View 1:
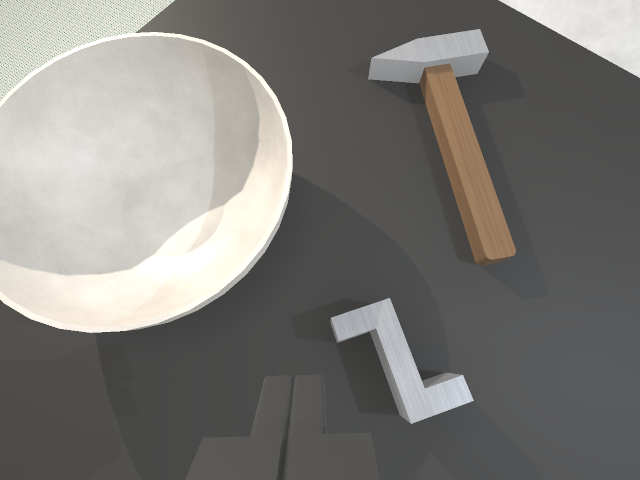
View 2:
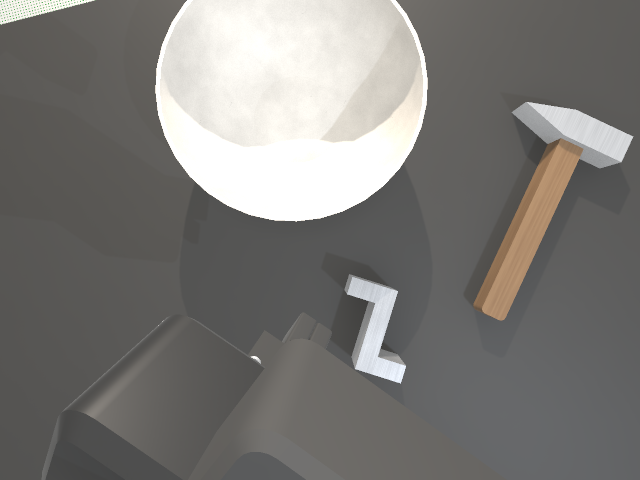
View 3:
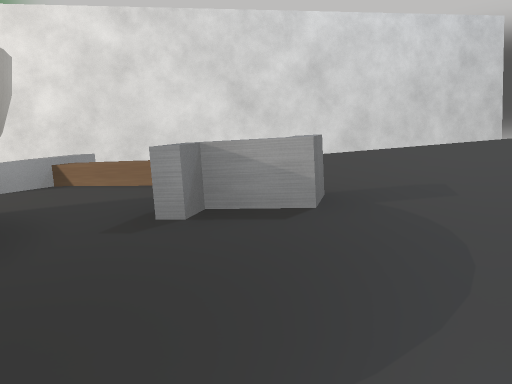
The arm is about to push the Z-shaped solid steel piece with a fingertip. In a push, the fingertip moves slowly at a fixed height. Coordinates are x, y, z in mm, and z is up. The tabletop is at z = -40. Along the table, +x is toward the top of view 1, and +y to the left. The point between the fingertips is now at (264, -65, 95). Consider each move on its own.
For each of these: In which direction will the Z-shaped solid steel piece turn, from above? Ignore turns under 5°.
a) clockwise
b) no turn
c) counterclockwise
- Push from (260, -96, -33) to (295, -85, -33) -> a
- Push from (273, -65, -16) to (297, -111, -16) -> a
